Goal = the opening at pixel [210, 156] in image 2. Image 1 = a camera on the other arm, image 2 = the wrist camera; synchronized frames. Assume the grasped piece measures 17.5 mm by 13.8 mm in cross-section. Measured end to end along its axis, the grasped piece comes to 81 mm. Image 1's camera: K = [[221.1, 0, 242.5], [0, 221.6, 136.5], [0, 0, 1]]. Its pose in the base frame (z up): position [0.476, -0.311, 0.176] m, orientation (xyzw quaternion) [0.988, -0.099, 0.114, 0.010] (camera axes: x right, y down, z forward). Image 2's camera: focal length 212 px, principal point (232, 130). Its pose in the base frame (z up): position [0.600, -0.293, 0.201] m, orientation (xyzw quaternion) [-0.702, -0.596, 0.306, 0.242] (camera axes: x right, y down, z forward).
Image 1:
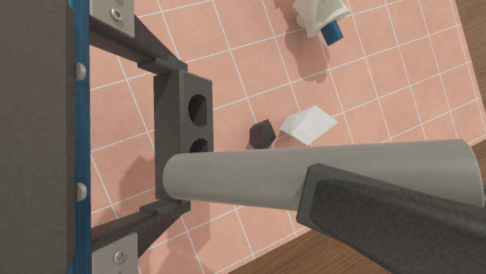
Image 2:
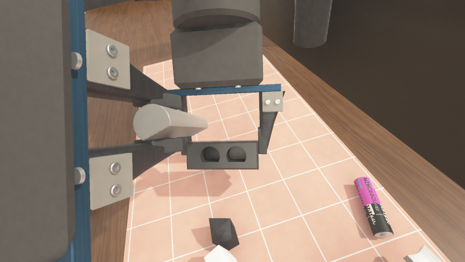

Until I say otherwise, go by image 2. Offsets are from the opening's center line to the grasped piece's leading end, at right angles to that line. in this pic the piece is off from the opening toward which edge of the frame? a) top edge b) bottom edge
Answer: a
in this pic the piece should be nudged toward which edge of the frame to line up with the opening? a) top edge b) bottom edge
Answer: b
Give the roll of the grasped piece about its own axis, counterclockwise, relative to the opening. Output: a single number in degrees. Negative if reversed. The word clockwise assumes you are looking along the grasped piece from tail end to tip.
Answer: 26
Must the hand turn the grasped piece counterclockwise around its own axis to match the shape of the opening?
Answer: no
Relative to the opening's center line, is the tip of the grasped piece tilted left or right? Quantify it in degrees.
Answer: left, 2°
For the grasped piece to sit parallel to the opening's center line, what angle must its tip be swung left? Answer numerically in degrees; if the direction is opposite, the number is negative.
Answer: -2
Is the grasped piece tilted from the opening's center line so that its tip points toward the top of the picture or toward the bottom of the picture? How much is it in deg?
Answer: 0°
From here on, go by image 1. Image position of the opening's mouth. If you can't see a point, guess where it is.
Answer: (201, 155)
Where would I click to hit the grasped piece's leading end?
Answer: (180, 176)
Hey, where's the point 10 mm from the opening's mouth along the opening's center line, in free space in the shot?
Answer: (216, 155)
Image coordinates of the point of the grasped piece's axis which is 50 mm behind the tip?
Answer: (308, 178)
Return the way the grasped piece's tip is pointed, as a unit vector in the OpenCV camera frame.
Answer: [-0.85, 0.08, 0.52]
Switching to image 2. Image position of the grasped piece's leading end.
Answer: (197, 126)
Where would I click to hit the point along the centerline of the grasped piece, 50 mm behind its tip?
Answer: (176, 125)
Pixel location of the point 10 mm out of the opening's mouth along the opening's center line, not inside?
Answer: (207, 157)
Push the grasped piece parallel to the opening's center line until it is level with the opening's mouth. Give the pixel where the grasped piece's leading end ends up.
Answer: (202, 126)
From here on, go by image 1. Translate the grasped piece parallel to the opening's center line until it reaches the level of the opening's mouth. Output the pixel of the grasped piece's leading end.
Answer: (158, 174)
